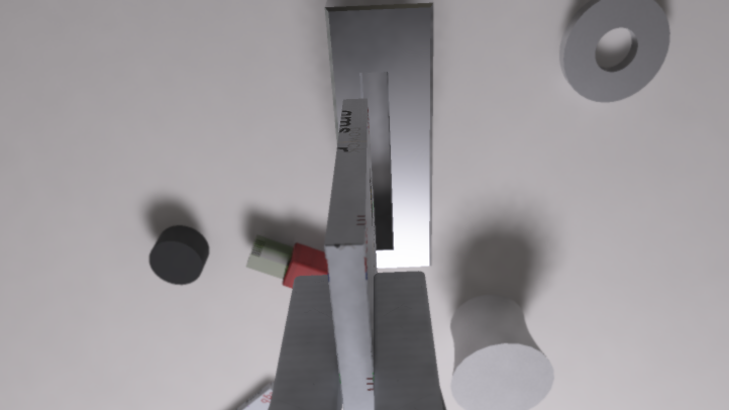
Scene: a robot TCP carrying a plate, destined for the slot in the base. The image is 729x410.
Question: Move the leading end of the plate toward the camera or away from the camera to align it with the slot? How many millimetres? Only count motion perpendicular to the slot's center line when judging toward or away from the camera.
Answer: away, 6 mm
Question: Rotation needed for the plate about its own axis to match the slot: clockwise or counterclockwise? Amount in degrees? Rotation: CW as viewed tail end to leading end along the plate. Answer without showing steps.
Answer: 0°
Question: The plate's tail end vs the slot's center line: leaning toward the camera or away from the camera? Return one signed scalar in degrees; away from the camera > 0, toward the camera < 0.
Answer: 0
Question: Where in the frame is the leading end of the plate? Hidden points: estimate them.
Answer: x=363, y=212
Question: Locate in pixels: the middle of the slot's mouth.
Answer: x=378, y=169
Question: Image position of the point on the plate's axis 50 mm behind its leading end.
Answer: x=359, y=363
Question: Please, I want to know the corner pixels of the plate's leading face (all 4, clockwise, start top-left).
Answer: x=343, y=99, x=367, y=98, x=379, y=302, x=359, y=303
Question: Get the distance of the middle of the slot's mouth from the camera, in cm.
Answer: 16.7 cm
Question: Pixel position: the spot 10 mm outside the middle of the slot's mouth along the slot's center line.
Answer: x=378, y=185
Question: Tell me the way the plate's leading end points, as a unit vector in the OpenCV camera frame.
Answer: [-0.02, -0.57, 0.82]
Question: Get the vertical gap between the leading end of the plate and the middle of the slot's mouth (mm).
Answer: 36 mm
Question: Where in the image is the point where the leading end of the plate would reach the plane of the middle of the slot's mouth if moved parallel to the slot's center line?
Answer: x=364, y=150
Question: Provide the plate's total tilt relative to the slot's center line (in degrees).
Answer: 0°
